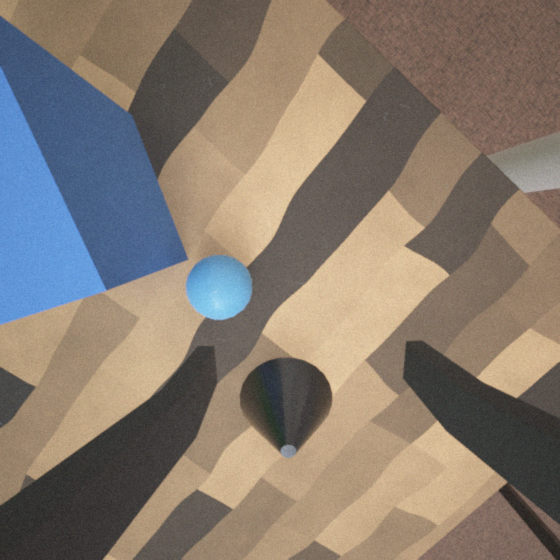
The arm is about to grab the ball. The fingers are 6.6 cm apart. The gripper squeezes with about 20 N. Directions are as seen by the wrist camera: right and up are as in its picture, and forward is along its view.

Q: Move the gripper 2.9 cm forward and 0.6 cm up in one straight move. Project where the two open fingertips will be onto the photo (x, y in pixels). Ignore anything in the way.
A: [231, 330] and [373, 327]

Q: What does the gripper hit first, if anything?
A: Nothing
